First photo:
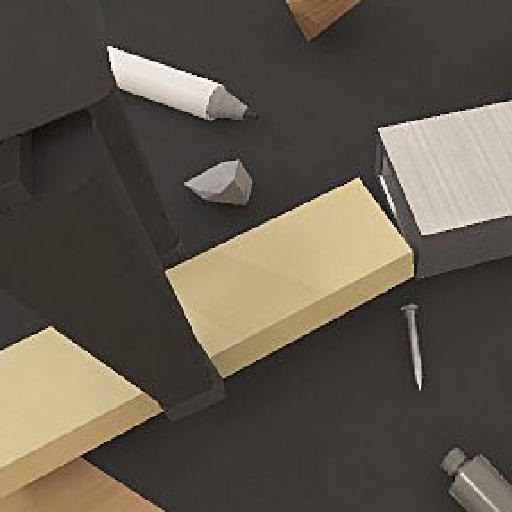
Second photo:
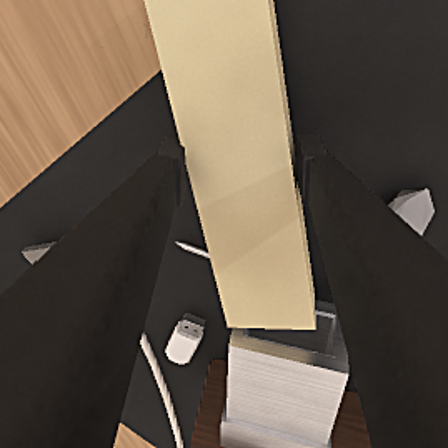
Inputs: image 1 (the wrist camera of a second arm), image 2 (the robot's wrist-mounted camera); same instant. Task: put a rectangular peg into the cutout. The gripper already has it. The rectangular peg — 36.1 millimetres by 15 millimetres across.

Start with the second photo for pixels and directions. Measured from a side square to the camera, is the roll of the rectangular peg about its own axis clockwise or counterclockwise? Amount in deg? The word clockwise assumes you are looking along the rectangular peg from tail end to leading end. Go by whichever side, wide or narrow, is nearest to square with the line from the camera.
15° clockwise
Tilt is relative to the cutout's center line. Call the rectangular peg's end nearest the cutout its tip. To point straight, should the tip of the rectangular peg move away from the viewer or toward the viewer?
away
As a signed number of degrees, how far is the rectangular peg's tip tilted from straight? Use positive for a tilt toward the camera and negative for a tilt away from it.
+4°
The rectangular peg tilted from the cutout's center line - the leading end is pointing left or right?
right
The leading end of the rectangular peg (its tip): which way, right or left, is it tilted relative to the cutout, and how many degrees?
Right, 13°
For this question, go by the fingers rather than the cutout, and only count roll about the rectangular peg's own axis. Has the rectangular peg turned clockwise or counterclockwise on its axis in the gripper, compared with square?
clockwise
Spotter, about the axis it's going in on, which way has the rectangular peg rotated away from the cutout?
Counterclockwise
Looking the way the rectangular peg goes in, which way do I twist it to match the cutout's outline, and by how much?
Clockwise, 3°
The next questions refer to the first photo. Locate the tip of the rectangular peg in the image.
[385, 225]
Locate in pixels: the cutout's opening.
[396, 202]
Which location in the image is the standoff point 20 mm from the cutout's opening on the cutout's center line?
[342, 215]
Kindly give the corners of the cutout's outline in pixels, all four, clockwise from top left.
[381, 150], [415, 231], [411, 256], [379, 176]
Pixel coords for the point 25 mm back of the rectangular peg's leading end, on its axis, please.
[321, 258]
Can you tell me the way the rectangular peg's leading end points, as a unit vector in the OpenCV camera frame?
[0.87, -0.38, 0.31]
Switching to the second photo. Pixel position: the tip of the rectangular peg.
[272, 311]
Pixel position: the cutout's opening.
[290, 325]
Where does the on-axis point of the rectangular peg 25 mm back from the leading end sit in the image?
[263, 267]
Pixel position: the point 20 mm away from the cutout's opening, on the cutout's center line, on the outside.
[294, 296]
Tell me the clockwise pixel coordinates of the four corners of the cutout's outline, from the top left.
[251, 298], [333, 316], [333, 354], [245, 333]
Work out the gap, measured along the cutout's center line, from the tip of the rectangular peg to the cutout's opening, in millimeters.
6.8
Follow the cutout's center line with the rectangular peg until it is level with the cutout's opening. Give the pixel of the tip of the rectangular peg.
[271, 320]
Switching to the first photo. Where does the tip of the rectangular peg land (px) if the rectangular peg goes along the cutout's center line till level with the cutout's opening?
[403, 221]
